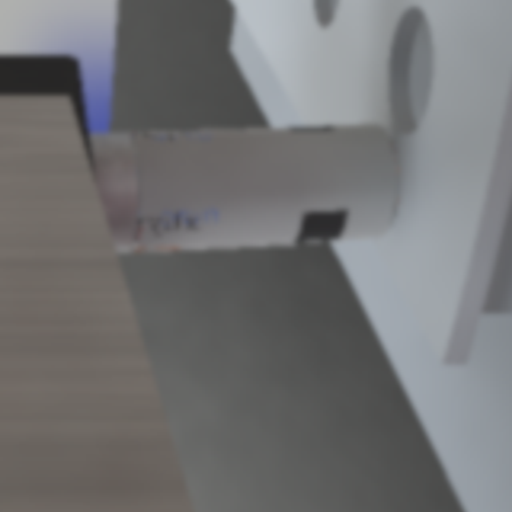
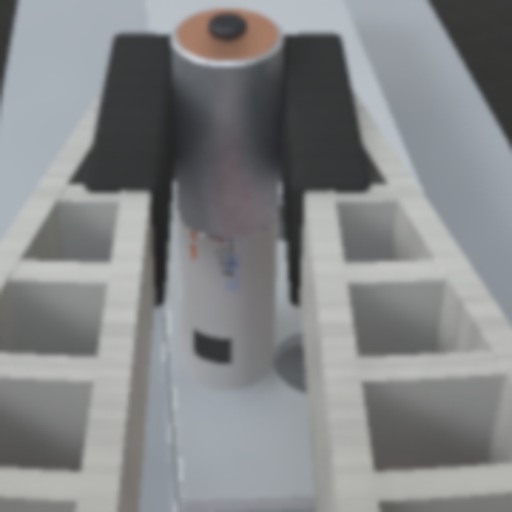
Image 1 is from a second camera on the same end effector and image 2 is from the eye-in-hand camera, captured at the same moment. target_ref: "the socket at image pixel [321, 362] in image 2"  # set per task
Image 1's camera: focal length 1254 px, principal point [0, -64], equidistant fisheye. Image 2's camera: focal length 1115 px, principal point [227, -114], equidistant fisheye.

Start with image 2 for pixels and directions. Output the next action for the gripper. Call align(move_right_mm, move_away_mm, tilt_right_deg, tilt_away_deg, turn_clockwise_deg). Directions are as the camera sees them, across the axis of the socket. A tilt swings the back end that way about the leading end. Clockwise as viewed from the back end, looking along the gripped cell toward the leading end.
align(10.8, 1.8, 4, 3, 0)
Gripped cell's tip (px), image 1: [380, 180]
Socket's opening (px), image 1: [409, 70]
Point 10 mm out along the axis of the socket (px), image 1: [301, 64]
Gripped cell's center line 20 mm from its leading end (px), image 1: [165, 191]
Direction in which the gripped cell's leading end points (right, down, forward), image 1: [1.00, -0.01, 0.05]
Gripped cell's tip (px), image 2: [228, 359]
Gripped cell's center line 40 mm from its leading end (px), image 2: [227, 69]
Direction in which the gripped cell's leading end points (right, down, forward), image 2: [0.00, 0.92, 0.39]
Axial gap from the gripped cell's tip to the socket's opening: 0.5 mm
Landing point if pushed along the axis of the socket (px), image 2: [227, 362]
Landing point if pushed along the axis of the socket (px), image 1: [386, 180]
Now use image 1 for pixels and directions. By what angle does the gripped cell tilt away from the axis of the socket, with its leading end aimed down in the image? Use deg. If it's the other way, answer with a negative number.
-5
